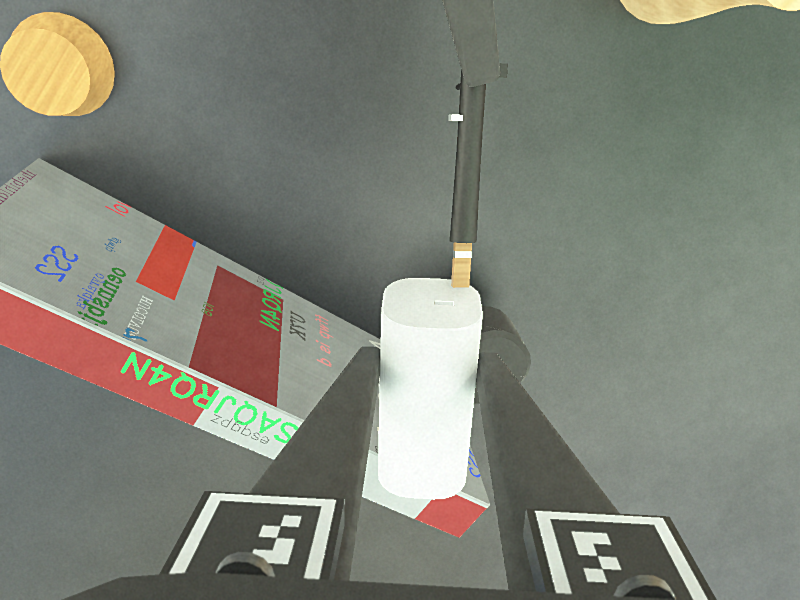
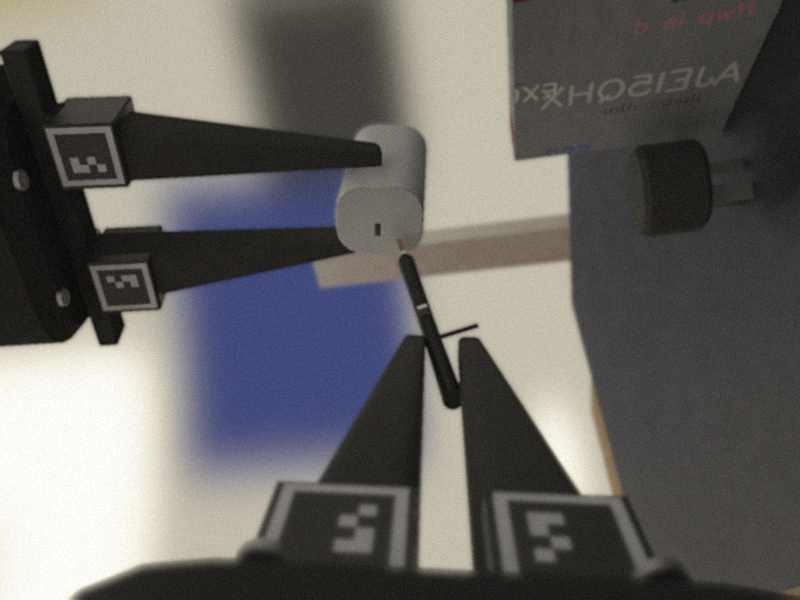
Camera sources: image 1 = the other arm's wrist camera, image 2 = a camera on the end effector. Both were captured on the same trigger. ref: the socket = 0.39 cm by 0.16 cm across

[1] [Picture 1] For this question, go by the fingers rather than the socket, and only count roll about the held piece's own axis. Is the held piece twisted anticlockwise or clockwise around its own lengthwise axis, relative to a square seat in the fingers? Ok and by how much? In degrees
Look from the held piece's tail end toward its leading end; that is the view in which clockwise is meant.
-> 14° anticlockwise
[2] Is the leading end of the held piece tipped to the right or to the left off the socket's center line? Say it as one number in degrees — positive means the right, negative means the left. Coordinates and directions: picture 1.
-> +1
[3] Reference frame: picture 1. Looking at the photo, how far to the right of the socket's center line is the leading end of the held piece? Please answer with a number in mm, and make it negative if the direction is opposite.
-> +3
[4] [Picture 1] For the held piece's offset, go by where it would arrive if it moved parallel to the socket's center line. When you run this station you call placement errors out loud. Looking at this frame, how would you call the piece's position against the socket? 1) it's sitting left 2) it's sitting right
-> 2
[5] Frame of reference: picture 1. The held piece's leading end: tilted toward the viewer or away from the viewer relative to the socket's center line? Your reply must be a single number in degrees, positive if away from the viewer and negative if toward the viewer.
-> -13
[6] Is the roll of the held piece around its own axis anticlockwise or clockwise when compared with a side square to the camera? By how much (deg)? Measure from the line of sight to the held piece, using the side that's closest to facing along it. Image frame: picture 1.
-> Can't tell exactly from this view: somewhere between 12° anticlockwise and 40° anticlockwise. A closer look or another angle would help.
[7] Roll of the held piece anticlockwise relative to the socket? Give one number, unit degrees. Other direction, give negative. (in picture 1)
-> +14
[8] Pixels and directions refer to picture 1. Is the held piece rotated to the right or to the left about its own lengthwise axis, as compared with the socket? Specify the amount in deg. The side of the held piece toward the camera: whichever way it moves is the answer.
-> 14° right
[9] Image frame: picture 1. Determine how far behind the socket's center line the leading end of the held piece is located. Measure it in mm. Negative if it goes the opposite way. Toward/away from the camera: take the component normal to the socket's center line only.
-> +6
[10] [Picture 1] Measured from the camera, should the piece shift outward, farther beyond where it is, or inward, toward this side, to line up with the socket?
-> Inward
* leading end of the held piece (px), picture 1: (460, 286)
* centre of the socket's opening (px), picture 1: (444, 302)
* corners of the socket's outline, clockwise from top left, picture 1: (434, 300), (453, 301), (453, 305), (434, 304)
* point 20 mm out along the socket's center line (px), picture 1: (450, 211)
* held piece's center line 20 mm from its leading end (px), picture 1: (466, 193)
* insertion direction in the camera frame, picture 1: [-0.03, 0.89, 0.46]
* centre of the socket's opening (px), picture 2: (377, 230)
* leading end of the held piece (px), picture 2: (400, 243)
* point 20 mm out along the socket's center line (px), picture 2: (371, 270)
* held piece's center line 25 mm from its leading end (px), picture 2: (417, 296)
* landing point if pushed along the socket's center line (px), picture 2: (400, 242)
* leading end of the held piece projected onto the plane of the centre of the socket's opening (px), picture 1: (459, 290)
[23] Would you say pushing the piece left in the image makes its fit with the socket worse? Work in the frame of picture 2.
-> No
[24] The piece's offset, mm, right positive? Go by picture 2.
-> 6 mm
